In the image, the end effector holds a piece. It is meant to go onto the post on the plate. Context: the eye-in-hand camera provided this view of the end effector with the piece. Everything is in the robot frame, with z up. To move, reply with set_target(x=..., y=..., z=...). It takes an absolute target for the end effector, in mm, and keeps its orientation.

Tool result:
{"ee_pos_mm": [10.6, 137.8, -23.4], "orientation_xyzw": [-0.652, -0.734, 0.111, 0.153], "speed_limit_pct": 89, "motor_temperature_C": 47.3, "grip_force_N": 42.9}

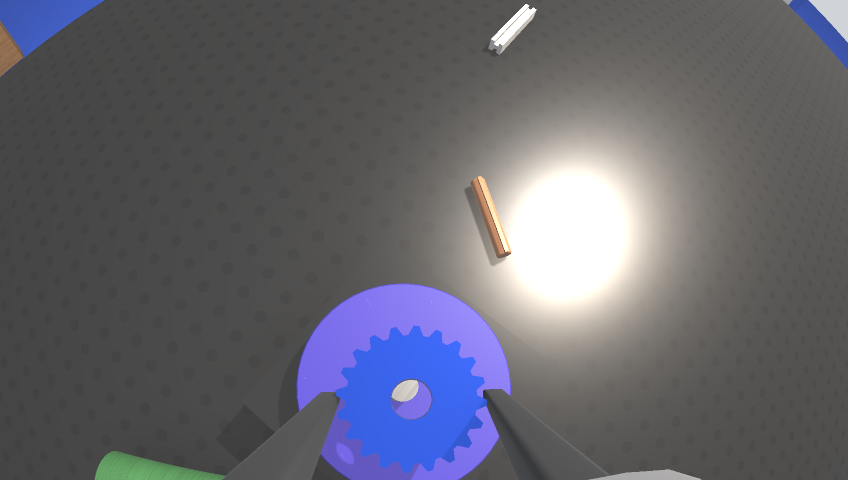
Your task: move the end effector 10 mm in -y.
set_target(x=10.6, y=127.8, z=-23.4)

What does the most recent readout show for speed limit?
89%
